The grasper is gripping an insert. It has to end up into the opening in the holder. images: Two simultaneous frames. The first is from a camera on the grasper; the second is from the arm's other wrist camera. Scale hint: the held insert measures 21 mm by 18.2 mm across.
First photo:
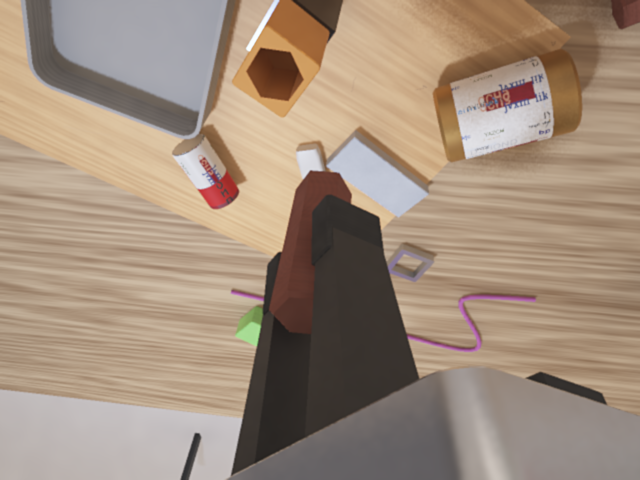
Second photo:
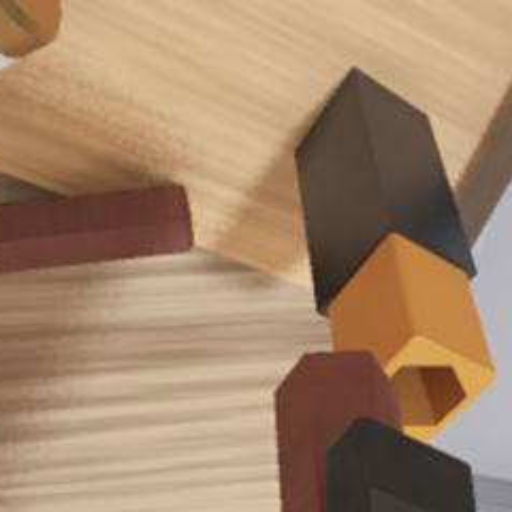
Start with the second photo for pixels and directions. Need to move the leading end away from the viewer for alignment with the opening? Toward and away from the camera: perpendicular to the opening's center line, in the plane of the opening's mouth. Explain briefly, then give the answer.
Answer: The second photo: leading end at (334, 385), opening at (419, 397)
The first photo: leading end at (323, 189), opening at (274, 75)
Let g be the gap along the axis, d the offset away from the second photo's camera, and s the offset to the right in the second photo
s ≈ -15.5 mm
In the second photo it looks -5.3 mm out along the axis: 0.73 g + 0.68 d + 0.04 s = -5.3
In the first photo it looks 28.1 mm out along the axis: 0.45 g - 0.72 d + 0.53 s = 28.1
Solving: g = 25.6 mm, d = -34.4 mm
Answer: yes
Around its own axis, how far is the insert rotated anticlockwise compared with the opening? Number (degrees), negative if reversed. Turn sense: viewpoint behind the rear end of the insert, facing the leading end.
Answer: 4
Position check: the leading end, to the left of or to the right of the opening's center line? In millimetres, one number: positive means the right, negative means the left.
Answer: -15.5
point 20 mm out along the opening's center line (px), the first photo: (263, 101)
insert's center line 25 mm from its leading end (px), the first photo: (317, 235)
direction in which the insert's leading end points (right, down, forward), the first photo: [0.09, -0.68, 0.72]
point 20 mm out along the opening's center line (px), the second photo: (435, 467)
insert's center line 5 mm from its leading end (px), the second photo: (337, 406)
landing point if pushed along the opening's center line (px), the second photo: (320, 288)
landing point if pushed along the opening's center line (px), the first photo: (330, 151)
